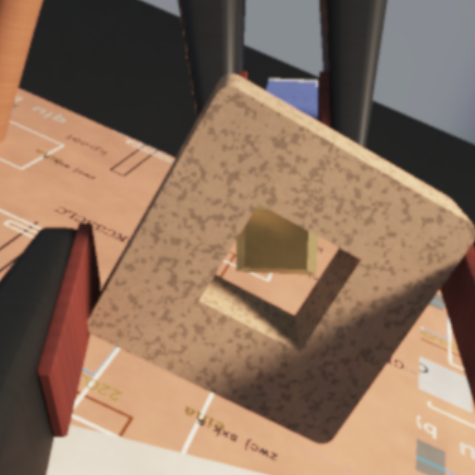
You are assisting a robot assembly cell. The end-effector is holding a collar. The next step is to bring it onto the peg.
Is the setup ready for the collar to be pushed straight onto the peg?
Not yet. Tilt the collar's rear end 5° left, pivoting on its leading end. Turn it 29° counterclockwise, as seen from its rear end. Shift the collar 0.0035 m to the far side. Then push it straight on.
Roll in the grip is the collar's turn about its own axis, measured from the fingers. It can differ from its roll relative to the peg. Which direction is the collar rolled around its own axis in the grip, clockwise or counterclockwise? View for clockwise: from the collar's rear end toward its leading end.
clockwise
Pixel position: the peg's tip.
(276, 239)
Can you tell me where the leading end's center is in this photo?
(276, 249)
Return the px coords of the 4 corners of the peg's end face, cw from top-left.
(245, 208), (309, 211), (307, 270), (244, 267)
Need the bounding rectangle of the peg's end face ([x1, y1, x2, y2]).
[244, 208, 309, 270]
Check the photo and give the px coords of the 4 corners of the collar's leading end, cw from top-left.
(226, 68), (459, 203), (319, 404), (97, 294)
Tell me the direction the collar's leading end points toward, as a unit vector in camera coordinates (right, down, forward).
[-0.04, -0.30, 0.95]
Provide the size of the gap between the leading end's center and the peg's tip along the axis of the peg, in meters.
0.0127
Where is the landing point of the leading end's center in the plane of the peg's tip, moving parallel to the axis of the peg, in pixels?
(279, 222)
